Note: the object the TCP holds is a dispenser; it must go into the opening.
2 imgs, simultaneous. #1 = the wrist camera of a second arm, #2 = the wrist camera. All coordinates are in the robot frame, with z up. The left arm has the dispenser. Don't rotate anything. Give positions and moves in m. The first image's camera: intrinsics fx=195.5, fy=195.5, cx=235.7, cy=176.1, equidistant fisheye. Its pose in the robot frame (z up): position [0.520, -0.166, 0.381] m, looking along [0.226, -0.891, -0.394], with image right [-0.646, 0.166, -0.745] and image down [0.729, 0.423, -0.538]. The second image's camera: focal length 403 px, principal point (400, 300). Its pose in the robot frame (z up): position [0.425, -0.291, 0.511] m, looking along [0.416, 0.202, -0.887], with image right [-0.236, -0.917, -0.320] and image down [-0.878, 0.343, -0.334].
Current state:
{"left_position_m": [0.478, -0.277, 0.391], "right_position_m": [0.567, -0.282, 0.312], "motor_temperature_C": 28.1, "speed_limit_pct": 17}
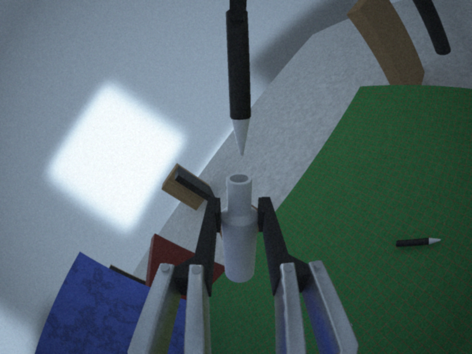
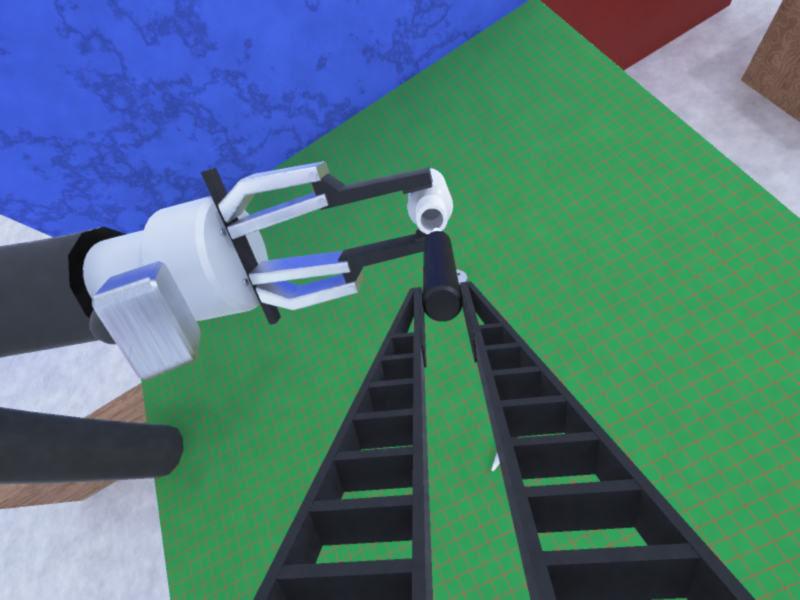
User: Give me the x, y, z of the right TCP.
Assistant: [0.567, -0.282, 0.312]
